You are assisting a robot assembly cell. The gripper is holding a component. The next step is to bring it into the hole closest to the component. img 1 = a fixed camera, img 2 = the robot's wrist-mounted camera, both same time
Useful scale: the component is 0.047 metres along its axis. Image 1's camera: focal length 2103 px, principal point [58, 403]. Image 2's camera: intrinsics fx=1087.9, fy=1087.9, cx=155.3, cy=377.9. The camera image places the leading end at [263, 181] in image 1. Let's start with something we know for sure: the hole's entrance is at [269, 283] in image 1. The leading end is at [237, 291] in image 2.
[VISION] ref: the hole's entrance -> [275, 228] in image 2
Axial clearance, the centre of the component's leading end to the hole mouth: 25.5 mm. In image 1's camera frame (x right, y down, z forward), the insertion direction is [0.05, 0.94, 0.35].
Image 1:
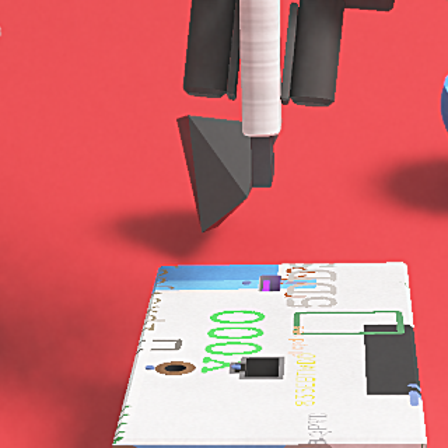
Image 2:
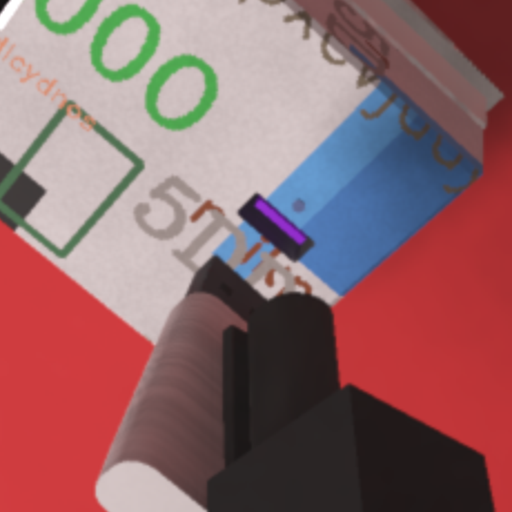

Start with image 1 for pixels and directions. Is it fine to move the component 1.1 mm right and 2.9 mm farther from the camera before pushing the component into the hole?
Yes. It's already straight, so go ahead.
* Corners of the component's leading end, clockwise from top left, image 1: [255, 174], [274, 174], [271, 187], [251, 187]
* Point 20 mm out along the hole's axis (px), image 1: [268, 200]
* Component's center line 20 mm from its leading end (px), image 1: [261, 94]
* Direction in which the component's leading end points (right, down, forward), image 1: [0.05, 0.94, 0.35]
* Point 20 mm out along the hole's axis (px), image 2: [255, 289]
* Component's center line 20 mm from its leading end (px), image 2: [209, 370]
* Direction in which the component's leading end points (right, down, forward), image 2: [0.23, -0.55, 0.80]
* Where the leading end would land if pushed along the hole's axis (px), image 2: [265, 211]
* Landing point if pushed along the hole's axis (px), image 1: [265, 287]

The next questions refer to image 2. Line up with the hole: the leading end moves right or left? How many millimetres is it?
2.3 mm right

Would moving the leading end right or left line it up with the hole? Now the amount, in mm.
2.3 mm right
